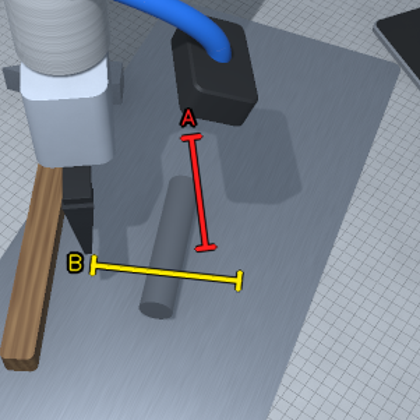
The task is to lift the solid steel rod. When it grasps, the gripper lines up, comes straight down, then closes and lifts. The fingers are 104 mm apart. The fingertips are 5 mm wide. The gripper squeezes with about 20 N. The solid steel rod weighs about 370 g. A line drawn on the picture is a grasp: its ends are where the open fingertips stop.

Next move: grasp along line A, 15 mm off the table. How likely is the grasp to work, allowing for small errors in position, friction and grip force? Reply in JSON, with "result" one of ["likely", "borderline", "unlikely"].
{"result": "unlikely"}
